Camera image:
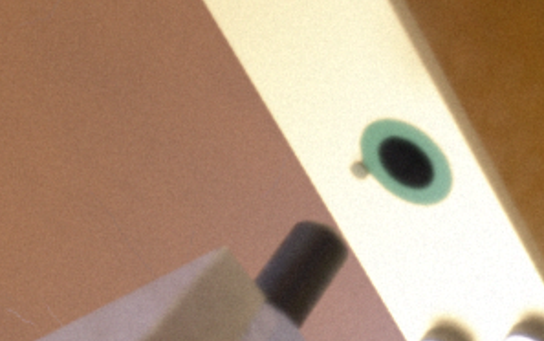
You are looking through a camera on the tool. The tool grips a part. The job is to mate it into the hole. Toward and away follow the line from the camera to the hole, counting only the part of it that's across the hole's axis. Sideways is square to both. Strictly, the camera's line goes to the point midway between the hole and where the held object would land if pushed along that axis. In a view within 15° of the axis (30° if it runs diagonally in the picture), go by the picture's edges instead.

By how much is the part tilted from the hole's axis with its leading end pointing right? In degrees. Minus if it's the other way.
-6.7
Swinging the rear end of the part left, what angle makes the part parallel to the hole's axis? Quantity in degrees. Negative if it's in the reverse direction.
6.7
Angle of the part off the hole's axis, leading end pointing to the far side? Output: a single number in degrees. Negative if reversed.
-2.4
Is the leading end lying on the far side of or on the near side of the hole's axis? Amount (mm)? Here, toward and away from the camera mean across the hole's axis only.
2.3 mm to the far side
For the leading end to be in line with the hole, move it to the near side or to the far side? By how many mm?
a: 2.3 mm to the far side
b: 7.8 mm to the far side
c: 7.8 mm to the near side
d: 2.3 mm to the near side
d
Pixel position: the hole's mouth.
(406, 162)
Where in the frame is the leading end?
(324, 237)
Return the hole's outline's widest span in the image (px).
66
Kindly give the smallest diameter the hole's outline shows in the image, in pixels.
42
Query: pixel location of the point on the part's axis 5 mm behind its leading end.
(295, 278)
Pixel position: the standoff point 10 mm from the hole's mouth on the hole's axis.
(344, 229)
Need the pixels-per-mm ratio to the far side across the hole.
7.0
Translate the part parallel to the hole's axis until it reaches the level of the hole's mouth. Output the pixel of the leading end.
(388, 168)
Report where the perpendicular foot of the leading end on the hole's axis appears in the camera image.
(342, 231)
